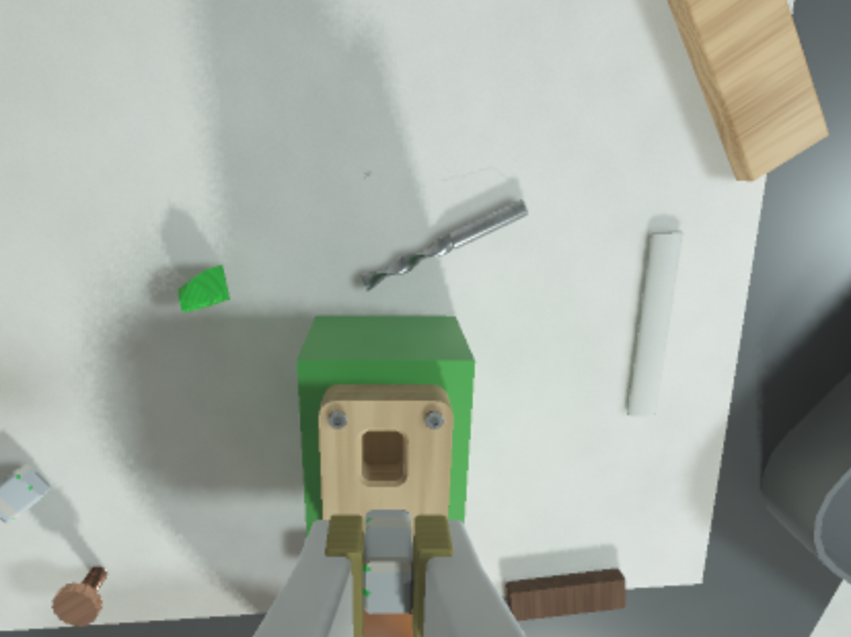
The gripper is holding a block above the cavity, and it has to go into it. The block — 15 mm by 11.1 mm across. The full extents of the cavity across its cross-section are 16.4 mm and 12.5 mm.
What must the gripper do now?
Move the block 1 mm to the left and 4 mm toward the viewer. Then guide it straight in.
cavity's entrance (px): (382, 458)
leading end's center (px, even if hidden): (387, 534)
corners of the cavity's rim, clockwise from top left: (360, 432), (404, 432), (403, 483), (361, 482)
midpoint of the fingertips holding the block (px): (388, 565)
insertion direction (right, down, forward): [0.00, -0.44, 0.90]
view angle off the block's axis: 31°
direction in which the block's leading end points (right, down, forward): [0.00, -0.44, 0.90]
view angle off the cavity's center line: 25°
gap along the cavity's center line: 36 mm
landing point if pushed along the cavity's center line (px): (387, 470)
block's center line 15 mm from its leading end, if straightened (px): (388, 569)
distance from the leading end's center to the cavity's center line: 4 mm
